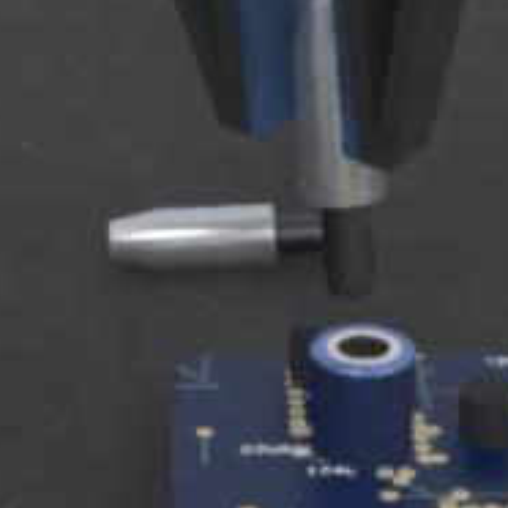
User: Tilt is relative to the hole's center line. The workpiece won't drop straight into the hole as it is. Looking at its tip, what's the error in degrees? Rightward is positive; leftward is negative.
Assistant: +5.3°
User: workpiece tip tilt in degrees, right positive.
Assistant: 5.3
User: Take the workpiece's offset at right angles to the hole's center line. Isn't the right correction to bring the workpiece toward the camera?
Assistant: Yes
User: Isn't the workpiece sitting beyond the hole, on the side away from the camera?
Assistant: Yes
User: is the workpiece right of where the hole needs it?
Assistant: no
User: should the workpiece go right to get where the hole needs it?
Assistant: yes
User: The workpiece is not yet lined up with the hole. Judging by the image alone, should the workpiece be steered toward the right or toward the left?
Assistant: Toward the right
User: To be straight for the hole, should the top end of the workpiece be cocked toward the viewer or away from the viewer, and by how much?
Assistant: Toward the viewer, 8.9°
